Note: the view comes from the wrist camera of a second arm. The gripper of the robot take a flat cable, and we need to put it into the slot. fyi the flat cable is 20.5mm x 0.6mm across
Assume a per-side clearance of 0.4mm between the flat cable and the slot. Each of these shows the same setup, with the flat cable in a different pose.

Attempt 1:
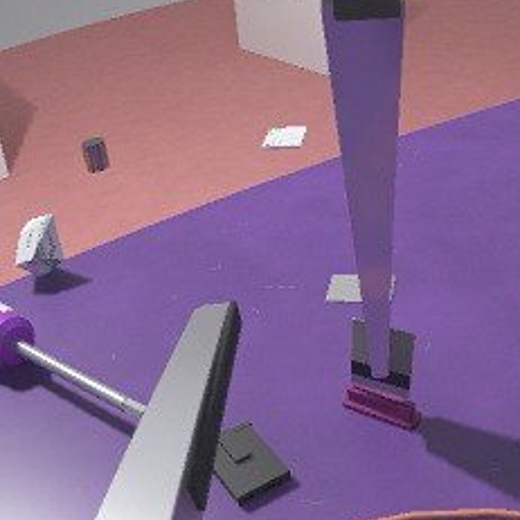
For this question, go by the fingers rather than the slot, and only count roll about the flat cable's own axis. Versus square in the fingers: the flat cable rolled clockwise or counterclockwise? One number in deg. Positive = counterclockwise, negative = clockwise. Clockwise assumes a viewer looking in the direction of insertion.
-24.4
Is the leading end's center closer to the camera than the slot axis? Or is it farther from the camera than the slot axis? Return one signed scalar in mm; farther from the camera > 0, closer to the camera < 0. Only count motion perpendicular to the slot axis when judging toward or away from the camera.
+0.1
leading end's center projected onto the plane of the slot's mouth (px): (379, 395)
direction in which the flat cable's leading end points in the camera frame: [-0.06, 0.77, 0.63]

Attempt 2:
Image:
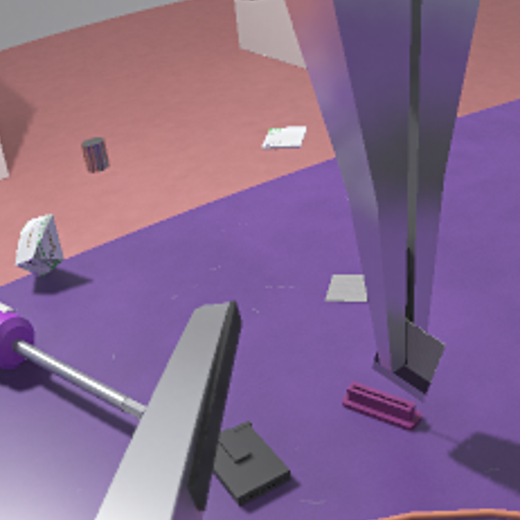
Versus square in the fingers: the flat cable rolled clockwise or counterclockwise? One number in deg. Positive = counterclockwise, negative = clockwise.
+11.7
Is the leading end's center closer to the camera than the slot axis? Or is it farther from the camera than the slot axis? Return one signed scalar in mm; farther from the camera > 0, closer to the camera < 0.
-3.7
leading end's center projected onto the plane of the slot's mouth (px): (398, 402)
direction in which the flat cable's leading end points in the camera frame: [-0.22, 0.68, 0.70]
